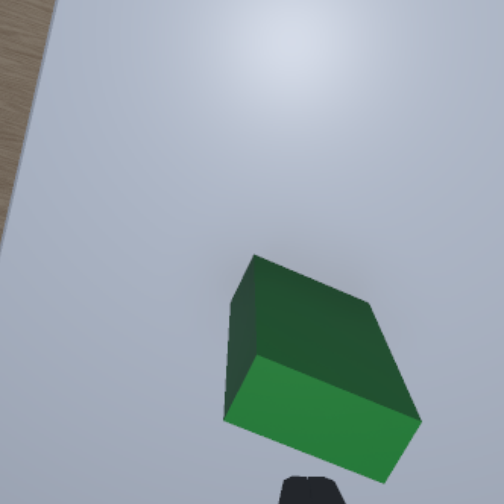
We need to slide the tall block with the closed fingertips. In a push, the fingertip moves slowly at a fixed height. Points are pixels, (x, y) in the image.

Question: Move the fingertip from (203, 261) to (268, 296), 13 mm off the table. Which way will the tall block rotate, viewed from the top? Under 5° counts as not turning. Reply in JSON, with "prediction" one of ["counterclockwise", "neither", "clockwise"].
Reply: {"prediction": "neither"}
